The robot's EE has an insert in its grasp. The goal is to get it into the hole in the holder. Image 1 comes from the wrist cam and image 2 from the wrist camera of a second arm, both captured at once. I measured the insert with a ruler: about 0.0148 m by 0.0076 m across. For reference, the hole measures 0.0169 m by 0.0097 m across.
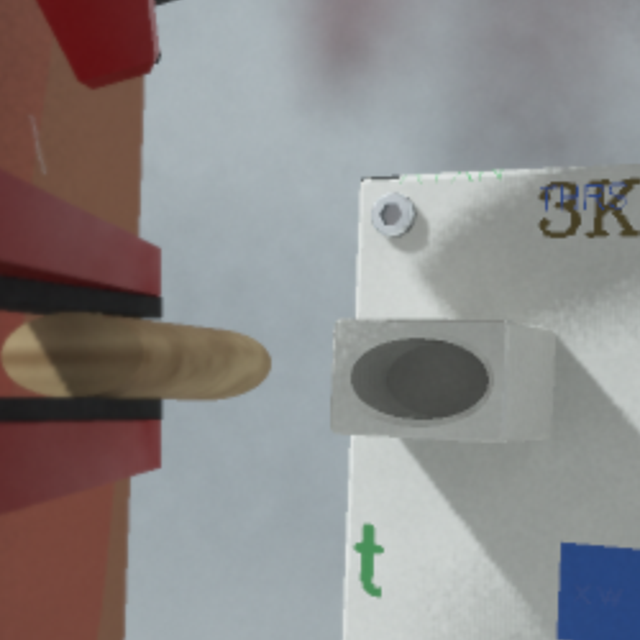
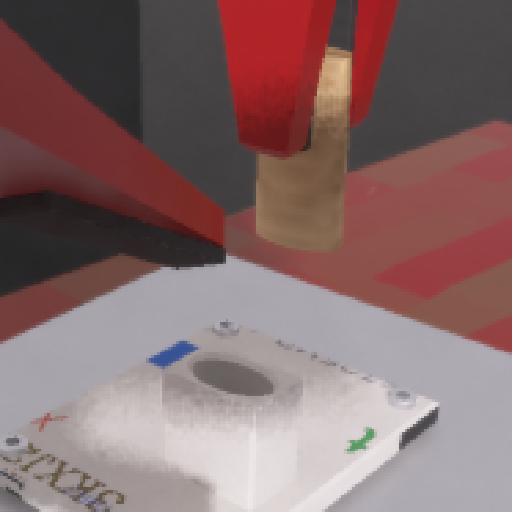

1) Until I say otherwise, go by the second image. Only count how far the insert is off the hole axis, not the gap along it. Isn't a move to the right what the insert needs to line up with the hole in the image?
No
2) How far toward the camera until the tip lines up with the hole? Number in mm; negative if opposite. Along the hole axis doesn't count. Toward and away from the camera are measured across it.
-8.0
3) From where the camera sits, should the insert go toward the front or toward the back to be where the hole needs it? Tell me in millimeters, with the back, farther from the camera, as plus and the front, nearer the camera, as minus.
+8.0 mm
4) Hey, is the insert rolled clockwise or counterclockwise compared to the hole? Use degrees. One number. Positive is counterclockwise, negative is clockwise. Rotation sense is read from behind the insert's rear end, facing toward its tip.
+2
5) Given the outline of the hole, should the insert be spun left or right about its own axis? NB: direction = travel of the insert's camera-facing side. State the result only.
left
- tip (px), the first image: [206, 364]
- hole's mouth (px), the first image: [415, 378]
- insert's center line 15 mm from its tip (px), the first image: [138, 359]
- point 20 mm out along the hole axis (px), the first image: [351, 375]
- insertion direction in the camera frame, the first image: [0.54, 0.00, 0.84]
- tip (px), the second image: [298, 238]
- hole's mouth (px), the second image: [232, 373]
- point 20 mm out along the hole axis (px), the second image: [235, 268]
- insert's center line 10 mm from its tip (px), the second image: [300, 174]
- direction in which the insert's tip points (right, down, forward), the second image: [0.04, 0.83, 0.55]
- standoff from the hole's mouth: 29.0 mm
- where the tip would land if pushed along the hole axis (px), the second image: [287, 400]
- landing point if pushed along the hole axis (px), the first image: [316, 371]
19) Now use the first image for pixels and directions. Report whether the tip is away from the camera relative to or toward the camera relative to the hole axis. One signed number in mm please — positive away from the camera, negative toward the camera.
+12.6
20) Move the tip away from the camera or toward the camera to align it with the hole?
toward
